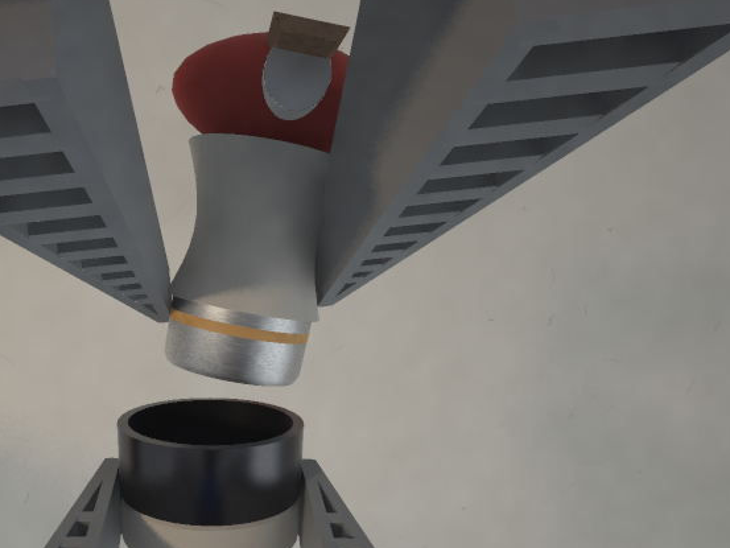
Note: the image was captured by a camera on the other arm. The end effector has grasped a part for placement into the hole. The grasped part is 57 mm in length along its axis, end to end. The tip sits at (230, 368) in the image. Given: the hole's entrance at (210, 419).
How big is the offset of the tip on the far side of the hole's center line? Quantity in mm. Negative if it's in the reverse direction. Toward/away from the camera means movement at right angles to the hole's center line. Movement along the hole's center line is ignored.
+9.1
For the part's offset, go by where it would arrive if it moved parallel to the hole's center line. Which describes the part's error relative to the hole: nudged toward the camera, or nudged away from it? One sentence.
It's nudged away from the camera.
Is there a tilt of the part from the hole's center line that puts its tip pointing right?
no
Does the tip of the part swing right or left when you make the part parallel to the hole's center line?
right
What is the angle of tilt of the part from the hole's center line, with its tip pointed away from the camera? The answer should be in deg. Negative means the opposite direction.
0
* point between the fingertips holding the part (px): (242, 287)
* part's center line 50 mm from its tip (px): (282, 99)
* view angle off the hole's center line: 74°
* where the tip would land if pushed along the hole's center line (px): (229, 407)
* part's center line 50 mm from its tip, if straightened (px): (234, 94)
